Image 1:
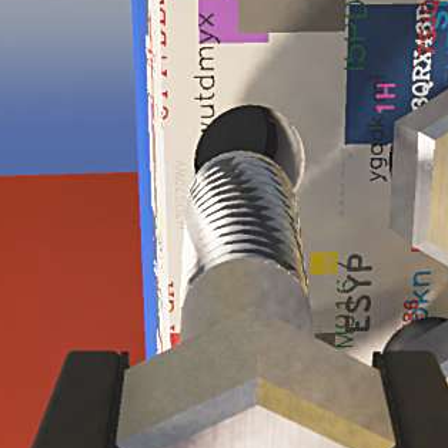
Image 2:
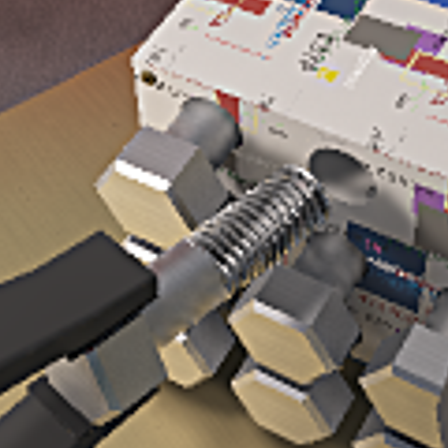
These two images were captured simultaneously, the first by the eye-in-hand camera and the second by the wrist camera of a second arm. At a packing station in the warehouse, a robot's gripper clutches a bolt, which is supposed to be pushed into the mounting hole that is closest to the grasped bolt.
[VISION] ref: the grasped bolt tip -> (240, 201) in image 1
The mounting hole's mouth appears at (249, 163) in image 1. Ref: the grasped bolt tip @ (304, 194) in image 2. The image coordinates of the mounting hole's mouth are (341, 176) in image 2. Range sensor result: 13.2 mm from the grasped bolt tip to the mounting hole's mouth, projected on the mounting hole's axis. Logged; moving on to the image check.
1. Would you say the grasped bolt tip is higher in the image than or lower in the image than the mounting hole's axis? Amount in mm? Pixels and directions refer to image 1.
Lower, 4.9 mm

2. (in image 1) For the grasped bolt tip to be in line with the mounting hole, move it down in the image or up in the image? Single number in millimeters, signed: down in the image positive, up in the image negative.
-4.9

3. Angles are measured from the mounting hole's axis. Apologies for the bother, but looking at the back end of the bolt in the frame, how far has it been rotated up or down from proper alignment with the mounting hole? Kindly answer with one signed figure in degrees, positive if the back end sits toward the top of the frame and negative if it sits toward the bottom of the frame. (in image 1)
-15°

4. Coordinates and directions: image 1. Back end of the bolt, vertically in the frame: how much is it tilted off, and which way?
15°, down

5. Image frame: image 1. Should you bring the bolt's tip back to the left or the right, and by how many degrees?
The left, 6°

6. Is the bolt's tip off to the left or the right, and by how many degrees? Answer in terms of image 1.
The right, 6°

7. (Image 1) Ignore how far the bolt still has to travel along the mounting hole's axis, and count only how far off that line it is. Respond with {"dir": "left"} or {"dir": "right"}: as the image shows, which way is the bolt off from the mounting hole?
{"dir": "left"}

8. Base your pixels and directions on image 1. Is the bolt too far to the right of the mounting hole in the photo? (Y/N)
N
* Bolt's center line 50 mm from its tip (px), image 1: (247, 348)
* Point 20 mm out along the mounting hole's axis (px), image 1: (265, 179)
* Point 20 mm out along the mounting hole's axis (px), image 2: (309, 225)
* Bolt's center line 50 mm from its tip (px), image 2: (174, 290)
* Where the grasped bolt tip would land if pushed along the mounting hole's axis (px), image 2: (326, 162)
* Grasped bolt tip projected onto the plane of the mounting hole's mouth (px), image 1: (231, 189)
